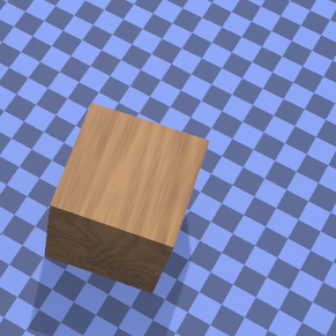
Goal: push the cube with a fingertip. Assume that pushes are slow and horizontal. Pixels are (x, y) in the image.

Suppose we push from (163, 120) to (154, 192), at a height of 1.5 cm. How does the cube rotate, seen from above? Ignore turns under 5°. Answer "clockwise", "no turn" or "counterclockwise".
clockwise
